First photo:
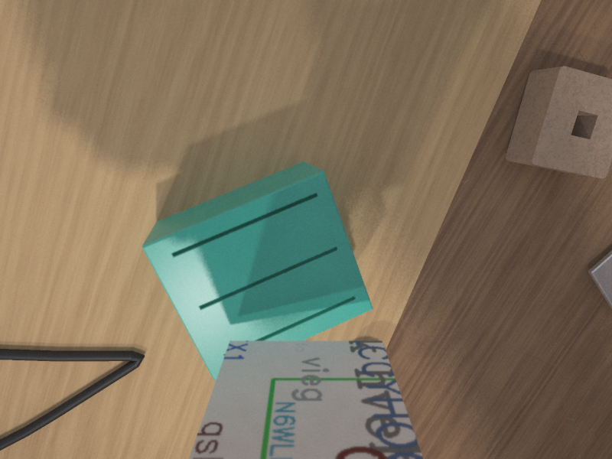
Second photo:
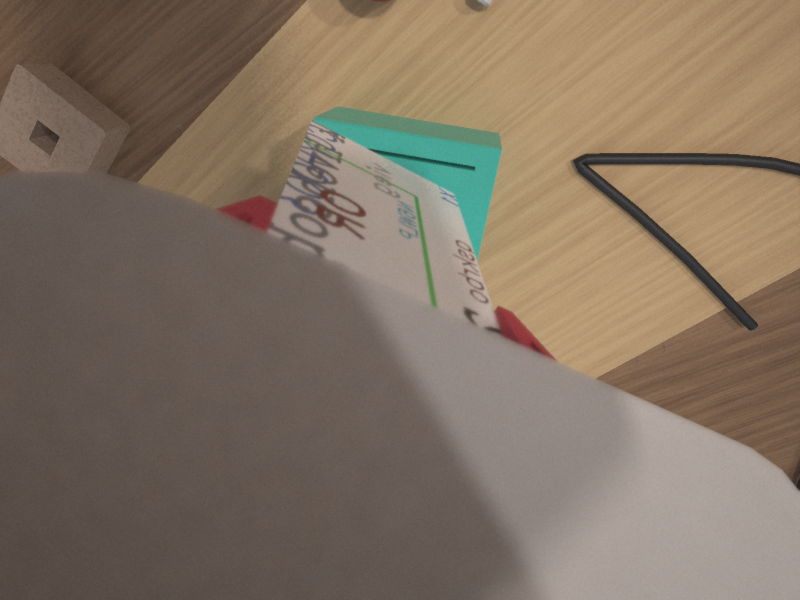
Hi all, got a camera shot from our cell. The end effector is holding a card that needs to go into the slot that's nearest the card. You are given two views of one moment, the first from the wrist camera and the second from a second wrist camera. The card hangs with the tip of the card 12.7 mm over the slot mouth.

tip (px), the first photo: (306, 341)
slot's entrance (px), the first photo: (291, 326)
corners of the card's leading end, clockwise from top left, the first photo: (233, 340), (378, 340), (377, 342), (234, 342)
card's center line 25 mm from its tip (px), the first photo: (306, 384)
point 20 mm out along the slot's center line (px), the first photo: (301, 354)
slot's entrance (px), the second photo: (399, 156)
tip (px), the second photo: (385, 159)
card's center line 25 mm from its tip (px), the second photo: (386, 185)
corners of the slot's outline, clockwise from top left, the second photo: (328, 141), (472, 166), (471, 170), (327, 145)
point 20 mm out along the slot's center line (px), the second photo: (391, 167)
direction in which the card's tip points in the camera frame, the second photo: [-0.04, -0.53, 0.85]
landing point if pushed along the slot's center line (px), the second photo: (391, 152)
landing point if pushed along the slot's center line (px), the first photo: (299, 324)
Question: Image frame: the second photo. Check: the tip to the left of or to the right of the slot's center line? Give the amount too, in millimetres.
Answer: 3.0 mm left
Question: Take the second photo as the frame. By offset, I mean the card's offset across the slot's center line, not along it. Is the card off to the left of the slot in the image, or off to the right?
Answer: It's off to the left.
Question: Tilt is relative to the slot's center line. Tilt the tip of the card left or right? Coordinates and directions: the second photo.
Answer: Right
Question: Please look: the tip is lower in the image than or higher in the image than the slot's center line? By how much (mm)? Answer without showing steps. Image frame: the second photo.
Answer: 1.2 mm higher
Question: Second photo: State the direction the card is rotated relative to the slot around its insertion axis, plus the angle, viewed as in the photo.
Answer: clockwise, 21°
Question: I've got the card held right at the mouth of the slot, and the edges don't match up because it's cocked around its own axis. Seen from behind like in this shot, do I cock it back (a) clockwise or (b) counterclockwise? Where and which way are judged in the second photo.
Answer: b
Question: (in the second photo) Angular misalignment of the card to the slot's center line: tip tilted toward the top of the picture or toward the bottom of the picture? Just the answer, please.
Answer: up
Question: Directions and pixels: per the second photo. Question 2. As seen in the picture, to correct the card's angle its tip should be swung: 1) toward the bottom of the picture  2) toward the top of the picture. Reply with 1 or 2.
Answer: 1
